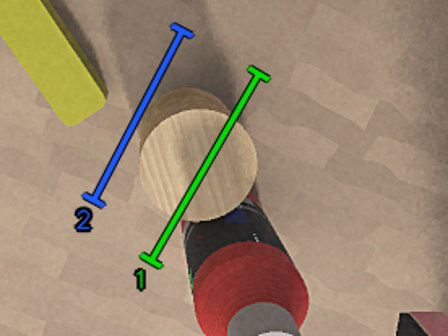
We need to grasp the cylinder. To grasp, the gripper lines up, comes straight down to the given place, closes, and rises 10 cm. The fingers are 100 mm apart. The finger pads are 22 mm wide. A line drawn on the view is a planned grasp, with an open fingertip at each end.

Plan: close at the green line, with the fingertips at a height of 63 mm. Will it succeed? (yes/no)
no
